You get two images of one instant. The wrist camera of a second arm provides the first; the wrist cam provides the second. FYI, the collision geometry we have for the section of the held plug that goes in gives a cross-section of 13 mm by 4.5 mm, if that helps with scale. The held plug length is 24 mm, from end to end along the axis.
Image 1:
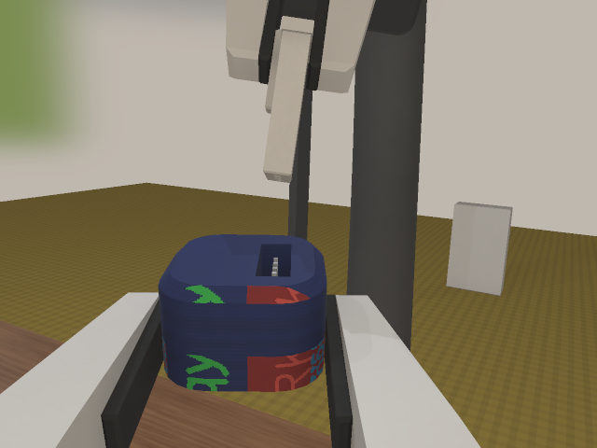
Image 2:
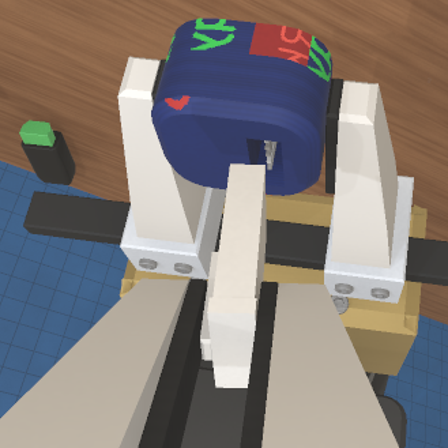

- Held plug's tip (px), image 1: [277, 178]
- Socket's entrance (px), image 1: [274, 258]
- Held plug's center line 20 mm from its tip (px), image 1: [294, 61]
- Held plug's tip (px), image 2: [249, 199]
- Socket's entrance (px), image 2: [266, 164]
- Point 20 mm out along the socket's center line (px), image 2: [242, 285]
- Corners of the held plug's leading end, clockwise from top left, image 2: [230, 162], [265, 163], [266, 232], [234, 231]
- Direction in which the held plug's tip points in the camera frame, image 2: [0.00, -0.69, 0.72]
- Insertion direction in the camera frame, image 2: [0.13, -0.88, 0.46]
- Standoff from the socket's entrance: 11 mm
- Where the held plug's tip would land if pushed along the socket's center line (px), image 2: [263, 130]
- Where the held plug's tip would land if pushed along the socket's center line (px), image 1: [277, 239]
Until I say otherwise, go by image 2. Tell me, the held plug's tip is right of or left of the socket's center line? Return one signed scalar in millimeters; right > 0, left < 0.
-1
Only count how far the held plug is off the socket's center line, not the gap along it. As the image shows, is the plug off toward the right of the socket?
No
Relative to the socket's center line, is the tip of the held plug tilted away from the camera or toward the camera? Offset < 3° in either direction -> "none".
Away
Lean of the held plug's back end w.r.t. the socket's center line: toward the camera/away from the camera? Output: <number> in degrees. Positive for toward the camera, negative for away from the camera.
19
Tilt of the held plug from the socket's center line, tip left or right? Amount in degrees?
Left, 4°
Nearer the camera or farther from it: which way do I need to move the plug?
Farther from it.
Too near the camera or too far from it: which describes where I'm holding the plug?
Too near the camera.
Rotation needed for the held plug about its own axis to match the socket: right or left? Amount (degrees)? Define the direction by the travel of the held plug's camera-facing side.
Left, 1°
